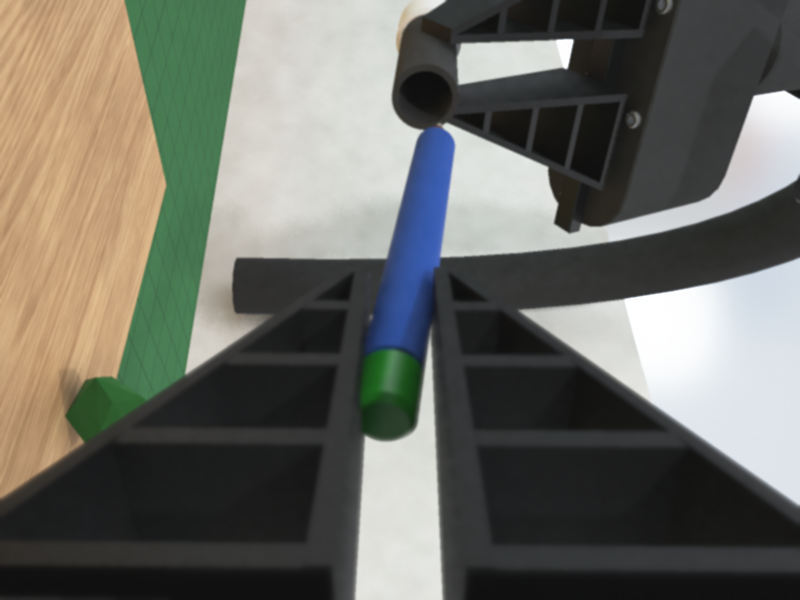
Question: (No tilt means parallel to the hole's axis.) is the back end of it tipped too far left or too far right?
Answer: left

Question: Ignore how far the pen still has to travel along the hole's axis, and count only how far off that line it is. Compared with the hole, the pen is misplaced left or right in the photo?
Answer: Right

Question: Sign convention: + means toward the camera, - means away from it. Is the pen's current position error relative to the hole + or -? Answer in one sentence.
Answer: The error is -.
